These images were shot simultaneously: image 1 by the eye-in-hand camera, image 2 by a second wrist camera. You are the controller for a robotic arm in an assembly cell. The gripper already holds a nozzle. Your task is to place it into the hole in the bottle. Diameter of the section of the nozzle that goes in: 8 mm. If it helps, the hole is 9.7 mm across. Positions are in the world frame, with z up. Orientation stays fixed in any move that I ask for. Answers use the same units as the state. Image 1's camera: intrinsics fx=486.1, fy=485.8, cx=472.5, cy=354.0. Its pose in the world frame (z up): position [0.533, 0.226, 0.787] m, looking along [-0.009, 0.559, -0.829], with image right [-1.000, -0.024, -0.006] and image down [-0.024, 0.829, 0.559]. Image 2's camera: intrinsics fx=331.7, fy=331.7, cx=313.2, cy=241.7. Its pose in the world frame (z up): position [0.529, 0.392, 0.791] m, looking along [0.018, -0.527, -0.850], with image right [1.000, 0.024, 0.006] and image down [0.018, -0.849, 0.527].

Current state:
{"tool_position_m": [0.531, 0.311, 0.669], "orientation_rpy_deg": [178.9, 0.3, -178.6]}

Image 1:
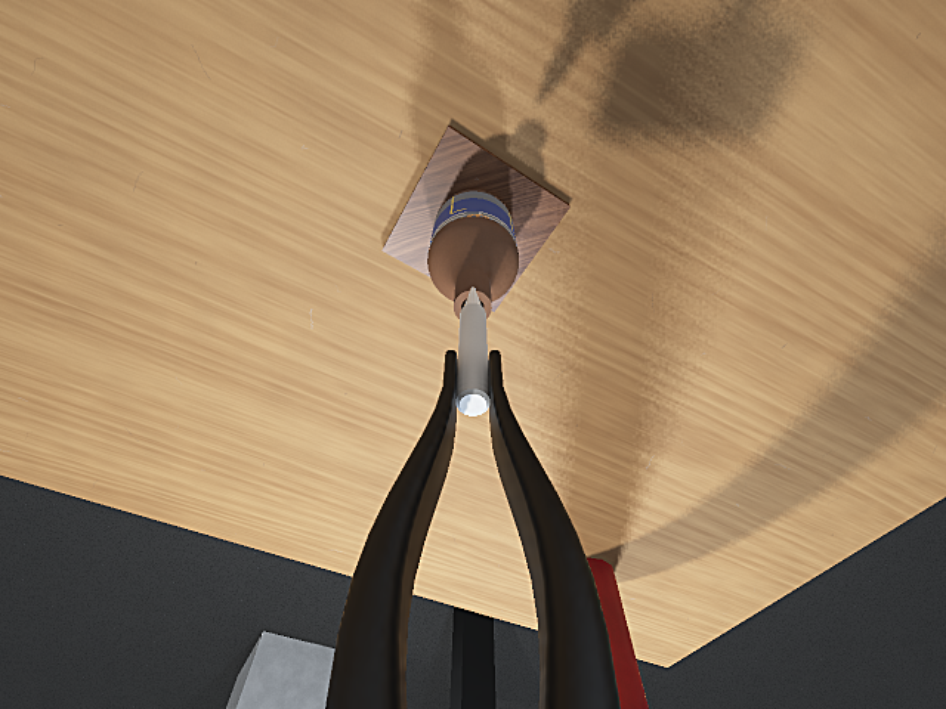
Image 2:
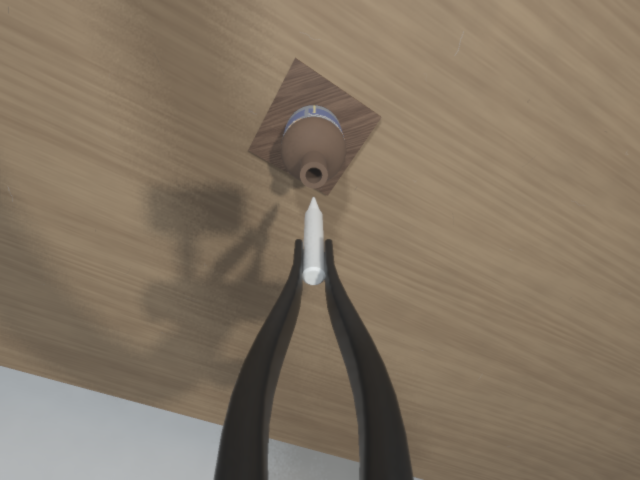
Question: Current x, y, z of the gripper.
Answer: [0.531, 0.311, 0.669]
